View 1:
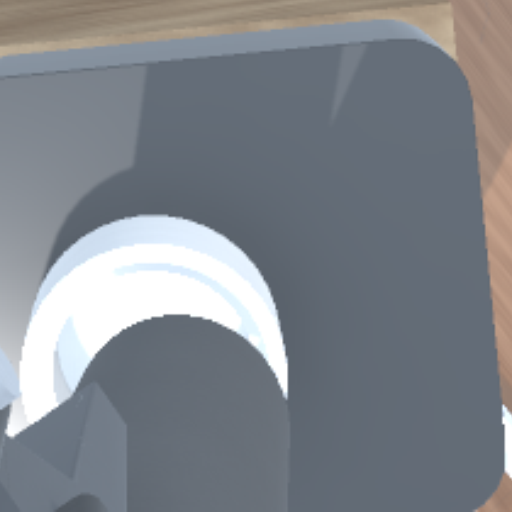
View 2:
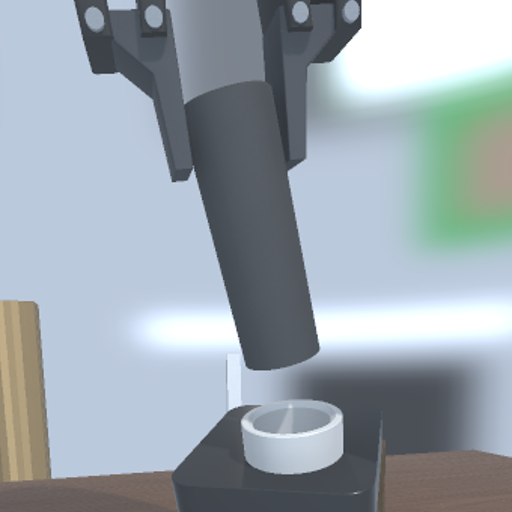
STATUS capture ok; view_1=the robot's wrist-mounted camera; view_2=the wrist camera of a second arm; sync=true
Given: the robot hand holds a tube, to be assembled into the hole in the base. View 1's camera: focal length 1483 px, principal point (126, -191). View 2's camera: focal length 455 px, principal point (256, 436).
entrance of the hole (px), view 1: (153, 378)
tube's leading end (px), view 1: (180, 426)
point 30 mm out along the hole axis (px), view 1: (152, 473)
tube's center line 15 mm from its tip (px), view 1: (170, 465)
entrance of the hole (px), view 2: (291, 416)
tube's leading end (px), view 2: (282, 356)
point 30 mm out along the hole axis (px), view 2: (285, 339)
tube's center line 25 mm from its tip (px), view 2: (267, 289)
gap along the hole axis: 23.0 mm
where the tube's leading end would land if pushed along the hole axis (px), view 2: (286, 412)
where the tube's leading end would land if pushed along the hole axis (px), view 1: (178, 357)
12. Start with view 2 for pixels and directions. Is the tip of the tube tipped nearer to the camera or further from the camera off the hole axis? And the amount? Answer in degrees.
3.1° further
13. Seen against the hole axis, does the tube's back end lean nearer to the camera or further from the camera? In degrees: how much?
3.1° nearer
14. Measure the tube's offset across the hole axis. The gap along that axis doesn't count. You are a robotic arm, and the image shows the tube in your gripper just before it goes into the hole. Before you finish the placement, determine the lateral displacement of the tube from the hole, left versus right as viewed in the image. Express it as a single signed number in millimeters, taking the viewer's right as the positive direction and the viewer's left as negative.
-1.6 mm
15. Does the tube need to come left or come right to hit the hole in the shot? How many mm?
Right, 1.6 mm
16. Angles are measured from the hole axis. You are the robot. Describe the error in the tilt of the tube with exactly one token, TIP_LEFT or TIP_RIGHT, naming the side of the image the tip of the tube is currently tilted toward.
TIP_RIGHT
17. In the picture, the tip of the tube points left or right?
right
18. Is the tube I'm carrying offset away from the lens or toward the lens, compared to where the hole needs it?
It's offset away from the lens.
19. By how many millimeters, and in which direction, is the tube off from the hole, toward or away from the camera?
4.5 mm away from the camera
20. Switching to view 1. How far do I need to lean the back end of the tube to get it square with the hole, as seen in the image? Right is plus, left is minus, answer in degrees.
5.5°
